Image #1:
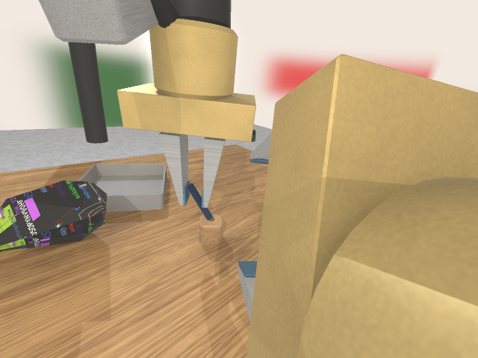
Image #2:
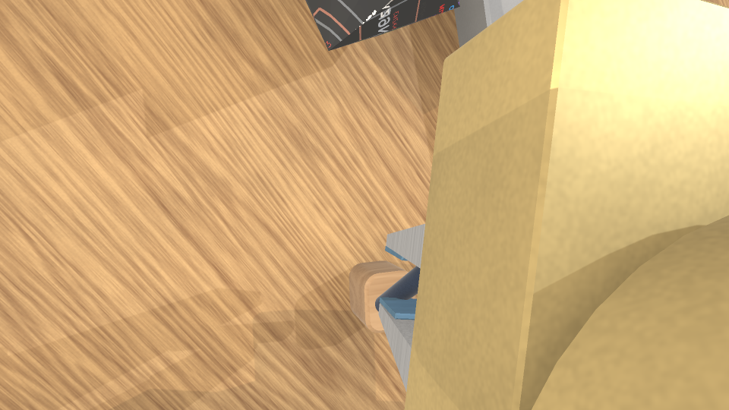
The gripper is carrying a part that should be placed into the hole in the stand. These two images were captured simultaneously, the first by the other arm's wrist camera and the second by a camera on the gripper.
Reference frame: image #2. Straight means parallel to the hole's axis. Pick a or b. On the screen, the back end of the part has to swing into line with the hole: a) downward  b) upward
a
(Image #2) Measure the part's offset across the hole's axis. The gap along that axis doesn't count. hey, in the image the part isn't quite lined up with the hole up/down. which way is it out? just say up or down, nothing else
up
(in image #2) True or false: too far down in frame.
False
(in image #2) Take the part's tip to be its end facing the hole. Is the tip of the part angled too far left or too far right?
Too far left
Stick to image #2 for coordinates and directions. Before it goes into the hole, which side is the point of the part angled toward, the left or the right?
It's angled toward the left.
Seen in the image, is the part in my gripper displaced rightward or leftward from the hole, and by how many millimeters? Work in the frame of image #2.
Leftward, 7.7 mm
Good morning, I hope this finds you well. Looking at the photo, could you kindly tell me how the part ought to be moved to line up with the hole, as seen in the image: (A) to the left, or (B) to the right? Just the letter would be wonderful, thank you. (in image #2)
B
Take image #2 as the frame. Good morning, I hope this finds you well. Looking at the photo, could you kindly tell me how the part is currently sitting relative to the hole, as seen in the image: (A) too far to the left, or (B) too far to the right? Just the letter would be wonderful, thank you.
A
